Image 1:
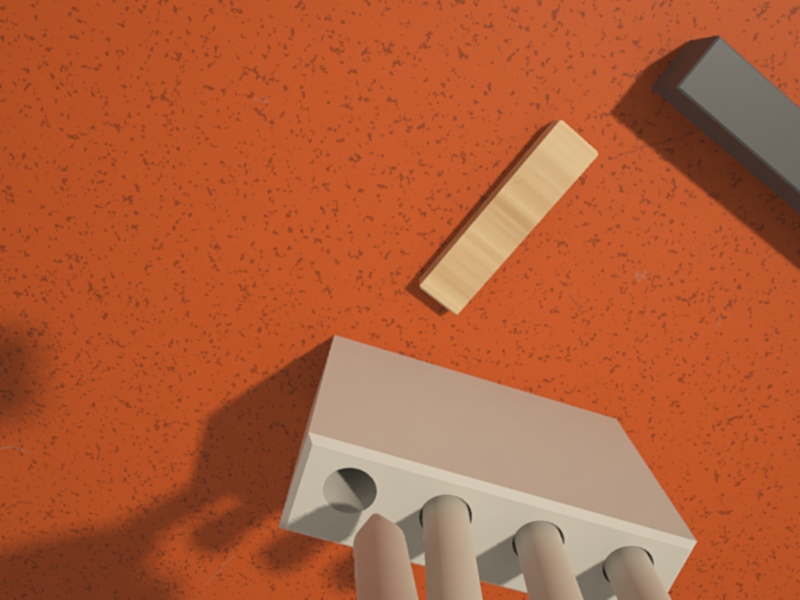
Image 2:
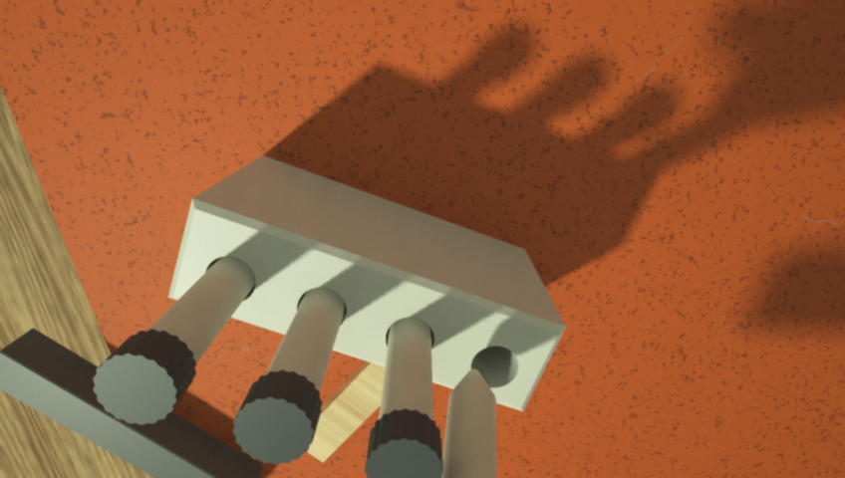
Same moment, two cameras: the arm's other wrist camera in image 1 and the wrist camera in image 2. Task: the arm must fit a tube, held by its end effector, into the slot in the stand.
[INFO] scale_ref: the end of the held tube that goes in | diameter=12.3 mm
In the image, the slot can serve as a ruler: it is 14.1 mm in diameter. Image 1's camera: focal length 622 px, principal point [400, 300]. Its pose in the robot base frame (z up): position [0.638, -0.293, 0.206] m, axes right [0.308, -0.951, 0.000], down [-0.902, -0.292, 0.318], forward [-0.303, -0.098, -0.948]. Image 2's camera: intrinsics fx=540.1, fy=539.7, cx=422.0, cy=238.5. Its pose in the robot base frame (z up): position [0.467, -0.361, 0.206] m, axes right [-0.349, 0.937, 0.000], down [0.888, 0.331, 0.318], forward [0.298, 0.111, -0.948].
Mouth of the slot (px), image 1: [350, 490]
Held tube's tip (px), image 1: [375, 518]
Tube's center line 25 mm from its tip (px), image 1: [384, 582]
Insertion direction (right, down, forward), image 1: [0.00, -0.32, 0.95]
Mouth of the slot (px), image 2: [494, 367]
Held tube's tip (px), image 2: [473, 373]
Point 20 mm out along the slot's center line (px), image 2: [504, 409]
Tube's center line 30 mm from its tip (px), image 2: [469, 459]
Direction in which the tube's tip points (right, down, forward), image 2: [0.12, -0.43, 0.89]
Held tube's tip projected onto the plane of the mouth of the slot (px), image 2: [471, 358]
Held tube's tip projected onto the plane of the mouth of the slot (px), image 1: [376, 499]

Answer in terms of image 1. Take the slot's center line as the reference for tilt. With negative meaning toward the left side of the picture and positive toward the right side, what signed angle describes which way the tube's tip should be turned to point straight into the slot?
+6°

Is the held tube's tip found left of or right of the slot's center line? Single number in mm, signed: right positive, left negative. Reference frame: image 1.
7.2

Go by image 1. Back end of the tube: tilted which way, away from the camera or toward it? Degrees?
Toward the camera, 8°

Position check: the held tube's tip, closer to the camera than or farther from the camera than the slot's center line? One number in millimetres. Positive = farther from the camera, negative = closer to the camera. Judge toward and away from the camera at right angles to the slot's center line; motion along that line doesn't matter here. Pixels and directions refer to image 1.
2.0

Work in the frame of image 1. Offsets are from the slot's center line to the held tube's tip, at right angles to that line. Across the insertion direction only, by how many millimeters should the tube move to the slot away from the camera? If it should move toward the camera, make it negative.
-2.0 mm
